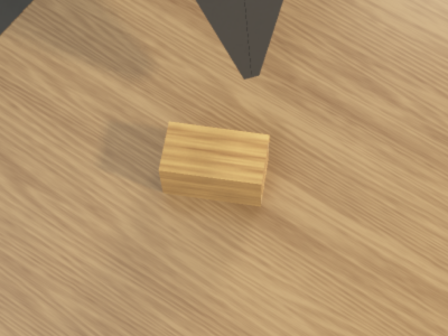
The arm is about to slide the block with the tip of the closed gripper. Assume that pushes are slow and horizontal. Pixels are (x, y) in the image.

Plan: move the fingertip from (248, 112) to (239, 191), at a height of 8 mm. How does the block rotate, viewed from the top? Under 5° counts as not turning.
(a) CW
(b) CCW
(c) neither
a
